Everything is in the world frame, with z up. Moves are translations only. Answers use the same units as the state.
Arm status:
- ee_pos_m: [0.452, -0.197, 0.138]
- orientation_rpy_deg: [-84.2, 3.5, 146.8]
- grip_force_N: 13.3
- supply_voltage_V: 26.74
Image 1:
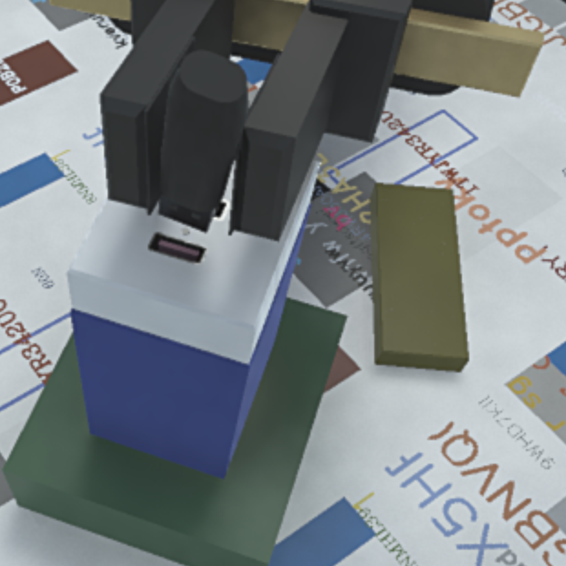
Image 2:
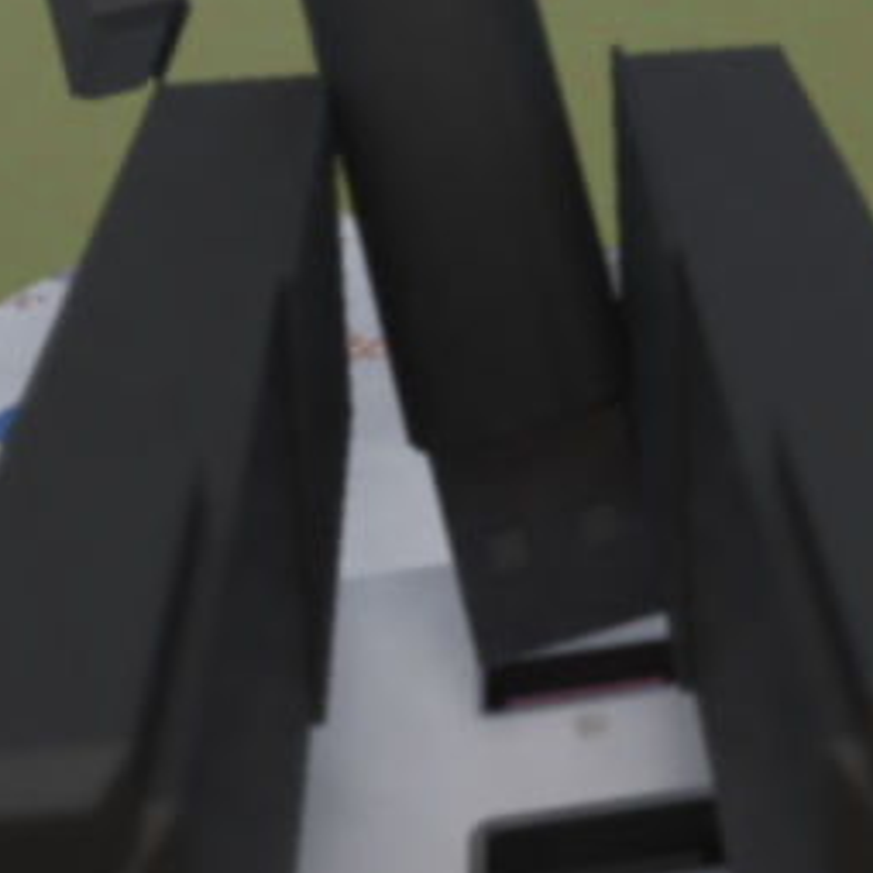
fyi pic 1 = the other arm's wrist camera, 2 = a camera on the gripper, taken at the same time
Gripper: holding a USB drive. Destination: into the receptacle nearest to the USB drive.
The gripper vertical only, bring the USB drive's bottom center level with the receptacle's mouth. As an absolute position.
[0.452, -0.197, 0.132]
